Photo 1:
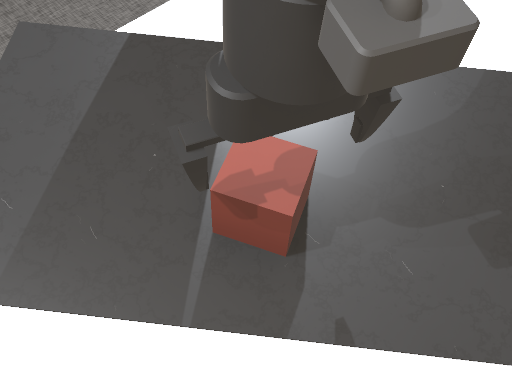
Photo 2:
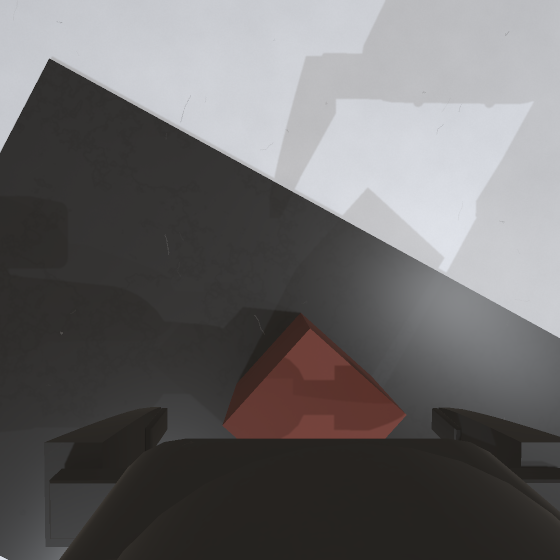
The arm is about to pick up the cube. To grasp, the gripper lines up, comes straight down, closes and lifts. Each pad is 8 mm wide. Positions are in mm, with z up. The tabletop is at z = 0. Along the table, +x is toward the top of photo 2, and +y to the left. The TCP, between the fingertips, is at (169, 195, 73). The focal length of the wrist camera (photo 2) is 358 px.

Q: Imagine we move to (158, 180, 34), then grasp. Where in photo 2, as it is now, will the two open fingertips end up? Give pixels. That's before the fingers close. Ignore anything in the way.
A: (223, 406) and (428, 406)

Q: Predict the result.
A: It's held firmly, and lifts cleanly.

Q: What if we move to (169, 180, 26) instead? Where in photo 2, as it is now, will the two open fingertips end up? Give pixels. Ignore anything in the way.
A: (226, 380) and (422, 380)

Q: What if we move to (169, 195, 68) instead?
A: (171, 413) and (426, 414)

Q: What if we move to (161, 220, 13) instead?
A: (155, 387) and (338, 387)

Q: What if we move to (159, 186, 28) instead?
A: (213, 399) and (411, 400)

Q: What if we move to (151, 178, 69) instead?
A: (215, 458) and (469, 458)

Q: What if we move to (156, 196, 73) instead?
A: (166, 449) and (428, 449)
